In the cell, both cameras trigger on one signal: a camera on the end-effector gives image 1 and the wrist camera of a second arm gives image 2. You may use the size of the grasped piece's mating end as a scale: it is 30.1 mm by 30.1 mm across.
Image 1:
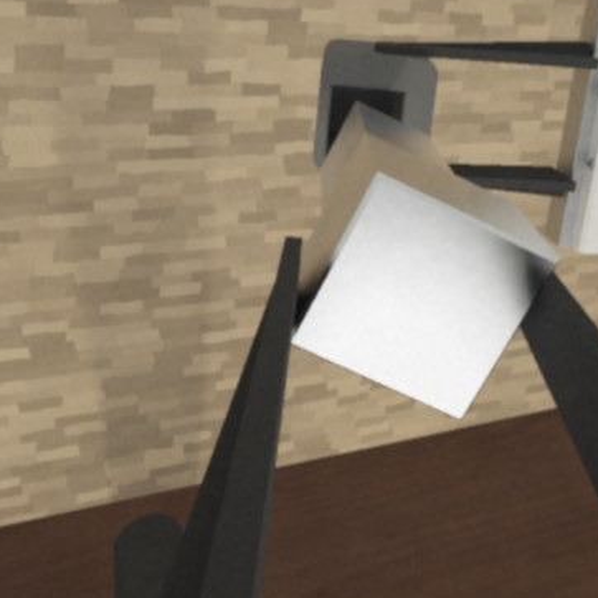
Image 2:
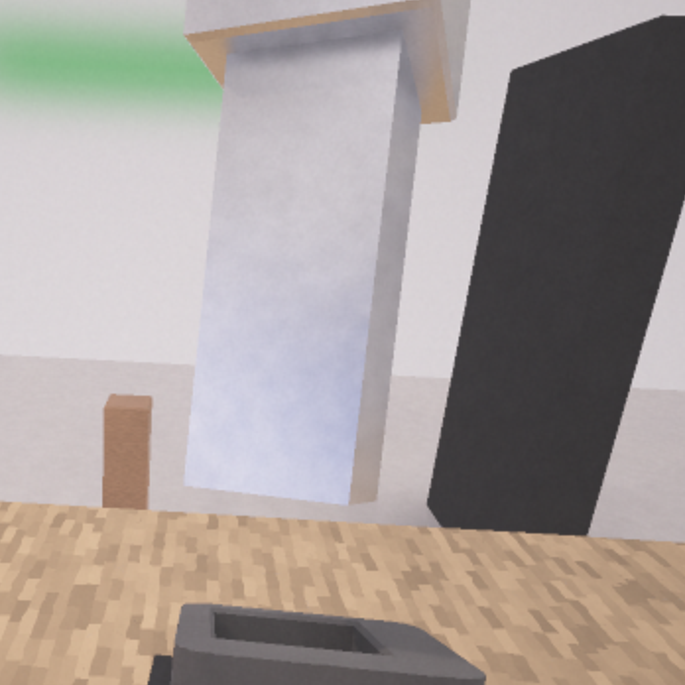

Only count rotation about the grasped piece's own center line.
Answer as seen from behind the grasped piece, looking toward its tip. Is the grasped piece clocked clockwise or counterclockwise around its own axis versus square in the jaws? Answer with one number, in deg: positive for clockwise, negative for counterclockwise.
21
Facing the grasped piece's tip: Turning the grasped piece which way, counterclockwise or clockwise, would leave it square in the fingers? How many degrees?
clockwise, 21 deg
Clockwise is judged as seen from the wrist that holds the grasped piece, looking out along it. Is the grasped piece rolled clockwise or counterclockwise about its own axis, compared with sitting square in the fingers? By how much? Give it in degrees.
clockwise, 21 deg
